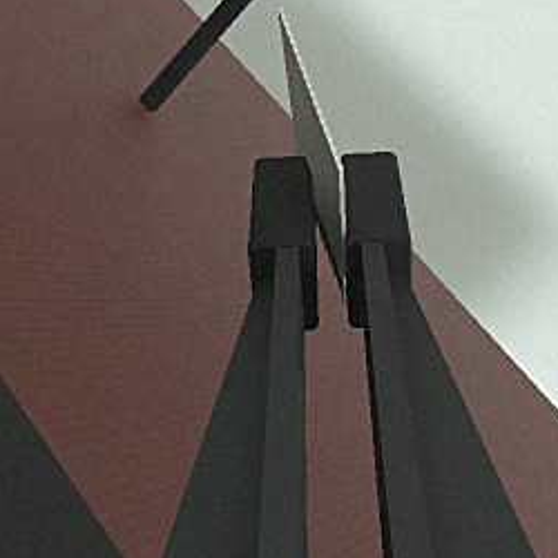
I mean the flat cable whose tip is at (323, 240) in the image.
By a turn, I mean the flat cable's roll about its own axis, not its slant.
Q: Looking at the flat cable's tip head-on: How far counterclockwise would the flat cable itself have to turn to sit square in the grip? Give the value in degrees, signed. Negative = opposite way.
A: 15.6

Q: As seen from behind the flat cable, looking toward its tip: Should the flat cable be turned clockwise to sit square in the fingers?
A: yes

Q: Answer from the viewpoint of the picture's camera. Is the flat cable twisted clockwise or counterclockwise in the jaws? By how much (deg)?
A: counterclockwise, 15.6°

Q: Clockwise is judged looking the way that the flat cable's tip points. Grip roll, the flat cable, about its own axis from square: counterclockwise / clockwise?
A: counterclockwise
